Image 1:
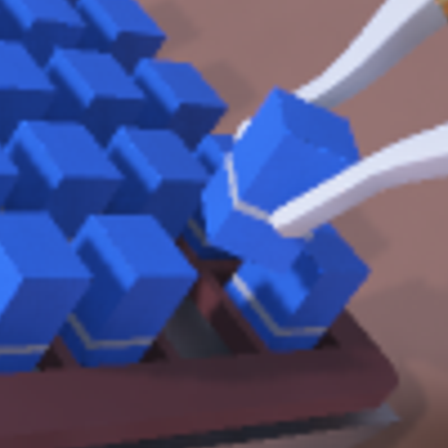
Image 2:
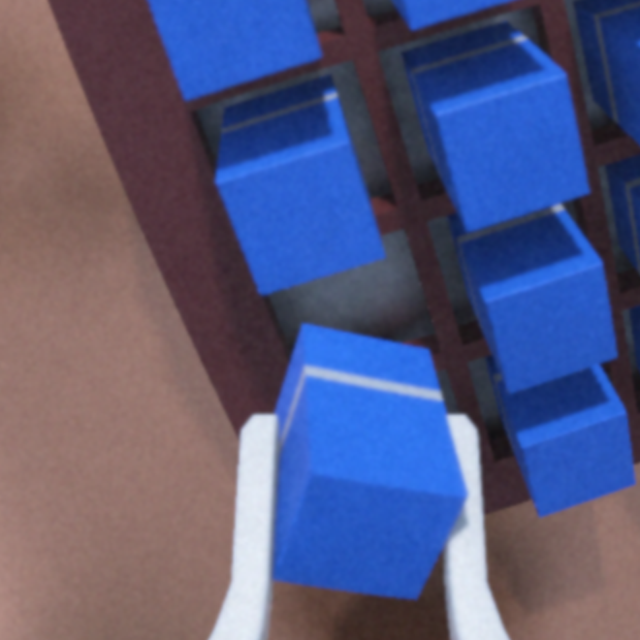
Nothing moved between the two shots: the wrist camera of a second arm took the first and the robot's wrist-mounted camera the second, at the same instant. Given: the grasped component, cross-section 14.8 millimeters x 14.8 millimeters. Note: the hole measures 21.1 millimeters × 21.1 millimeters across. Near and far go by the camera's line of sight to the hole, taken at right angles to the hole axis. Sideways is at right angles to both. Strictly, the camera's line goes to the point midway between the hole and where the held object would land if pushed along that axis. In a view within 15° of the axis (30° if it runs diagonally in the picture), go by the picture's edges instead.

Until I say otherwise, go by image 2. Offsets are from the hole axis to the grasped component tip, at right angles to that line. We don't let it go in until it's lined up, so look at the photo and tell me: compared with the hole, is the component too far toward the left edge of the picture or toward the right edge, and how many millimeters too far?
Toward the left edge, 2 mm

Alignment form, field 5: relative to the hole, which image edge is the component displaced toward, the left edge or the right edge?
Left edge

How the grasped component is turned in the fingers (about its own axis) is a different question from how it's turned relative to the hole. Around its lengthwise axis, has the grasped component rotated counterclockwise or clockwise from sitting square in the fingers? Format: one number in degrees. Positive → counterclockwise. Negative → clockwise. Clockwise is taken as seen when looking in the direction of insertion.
-17

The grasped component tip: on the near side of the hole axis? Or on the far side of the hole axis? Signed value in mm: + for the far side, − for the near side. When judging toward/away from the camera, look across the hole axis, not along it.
-4

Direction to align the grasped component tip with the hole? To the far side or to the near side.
Far side

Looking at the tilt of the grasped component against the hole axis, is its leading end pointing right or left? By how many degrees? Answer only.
1° right

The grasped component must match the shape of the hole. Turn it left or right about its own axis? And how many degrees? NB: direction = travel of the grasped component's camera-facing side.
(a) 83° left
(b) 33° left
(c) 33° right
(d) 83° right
b

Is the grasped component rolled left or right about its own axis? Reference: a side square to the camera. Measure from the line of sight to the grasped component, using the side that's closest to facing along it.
Right

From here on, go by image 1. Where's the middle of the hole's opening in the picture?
(190, 313)

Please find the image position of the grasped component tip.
(241, 234)

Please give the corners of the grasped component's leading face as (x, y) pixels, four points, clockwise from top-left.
(201, 193), (272, 224), (283, 276), (208, 244)

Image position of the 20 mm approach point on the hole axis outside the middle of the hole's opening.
(248, 233)

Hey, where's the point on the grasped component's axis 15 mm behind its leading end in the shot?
(286, 170)

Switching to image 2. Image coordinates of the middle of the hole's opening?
(350, 315)

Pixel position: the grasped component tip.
(348, 388)

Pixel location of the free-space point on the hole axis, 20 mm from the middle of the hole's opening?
(366, 403)

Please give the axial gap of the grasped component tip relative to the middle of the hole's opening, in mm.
21

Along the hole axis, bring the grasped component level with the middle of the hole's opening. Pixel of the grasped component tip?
(333, 295)

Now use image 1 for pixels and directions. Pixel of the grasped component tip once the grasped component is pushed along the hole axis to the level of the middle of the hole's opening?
(180, 319)
